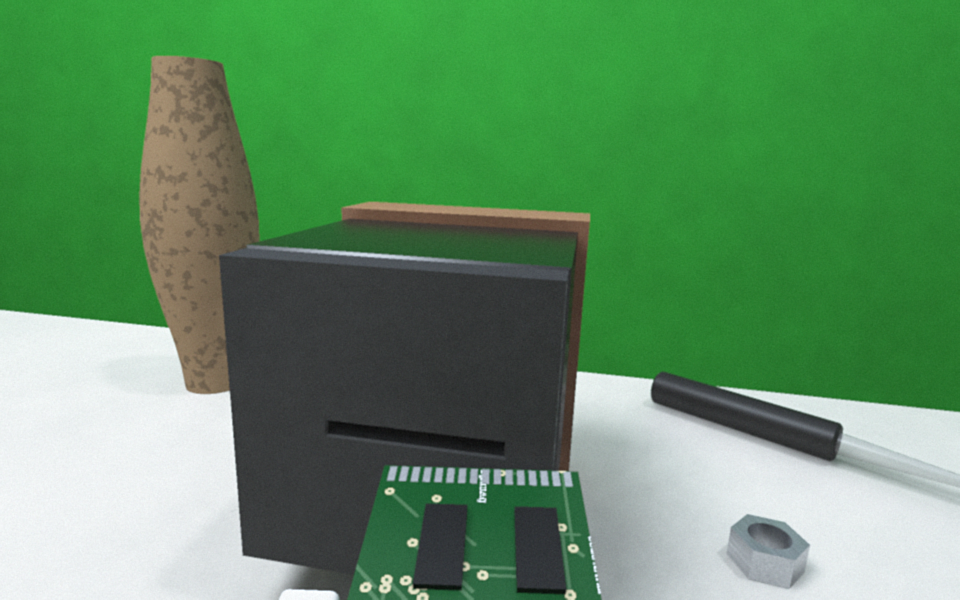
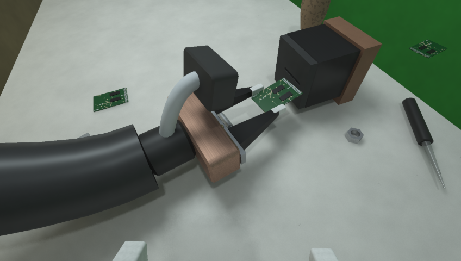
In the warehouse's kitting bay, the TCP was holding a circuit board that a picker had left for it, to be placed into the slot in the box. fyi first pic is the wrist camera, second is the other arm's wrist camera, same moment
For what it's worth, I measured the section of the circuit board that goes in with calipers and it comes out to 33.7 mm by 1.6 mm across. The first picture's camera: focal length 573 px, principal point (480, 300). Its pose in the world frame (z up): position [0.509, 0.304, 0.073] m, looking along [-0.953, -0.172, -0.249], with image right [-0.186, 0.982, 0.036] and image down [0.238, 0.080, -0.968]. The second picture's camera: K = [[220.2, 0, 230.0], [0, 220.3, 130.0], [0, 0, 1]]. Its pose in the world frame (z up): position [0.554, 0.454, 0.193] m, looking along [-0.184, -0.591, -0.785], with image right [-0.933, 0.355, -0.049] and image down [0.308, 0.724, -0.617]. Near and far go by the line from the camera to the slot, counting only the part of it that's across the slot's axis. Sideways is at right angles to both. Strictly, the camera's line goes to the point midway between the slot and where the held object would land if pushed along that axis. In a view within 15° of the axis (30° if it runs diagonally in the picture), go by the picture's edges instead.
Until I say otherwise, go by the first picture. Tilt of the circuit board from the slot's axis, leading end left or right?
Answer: Left
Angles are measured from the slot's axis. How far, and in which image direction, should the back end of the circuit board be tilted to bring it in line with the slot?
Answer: 12° to the left
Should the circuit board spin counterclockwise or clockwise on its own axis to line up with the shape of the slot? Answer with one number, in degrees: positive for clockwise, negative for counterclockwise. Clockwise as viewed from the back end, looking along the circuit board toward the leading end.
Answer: 0
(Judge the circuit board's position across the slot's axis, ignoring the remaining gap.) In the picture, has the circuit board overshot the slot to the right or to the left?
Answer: It has overshot to the right.
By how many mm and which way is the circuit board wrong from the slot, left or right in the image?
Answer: 14 mm right
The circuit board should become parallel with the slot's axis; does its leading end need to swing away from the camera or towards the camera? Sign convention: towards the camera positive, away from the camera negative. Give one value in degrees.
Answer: -5
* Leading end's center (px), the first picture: (480, 471)
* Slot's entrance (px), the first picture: (413, 438)
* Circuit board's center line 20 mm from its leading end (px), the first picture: (476, 565)
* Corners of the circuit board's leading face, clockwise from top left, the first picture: (384, 464), (578, 470), (577, 478), (385, 471)
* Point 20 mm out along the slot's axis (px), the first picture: (375, 498)
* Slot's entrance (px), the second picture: (291, 76)
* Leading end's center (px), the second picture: (293, 85)
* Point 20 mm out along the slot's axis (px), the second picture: (277, 80)
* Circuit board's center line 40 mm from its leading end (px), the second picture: (265, 102)
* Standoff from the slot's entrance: 7 mm
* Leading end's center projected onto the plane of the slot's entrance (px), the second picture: (298, 83)
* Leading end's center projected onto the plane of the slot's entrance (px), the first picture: (487, 451)
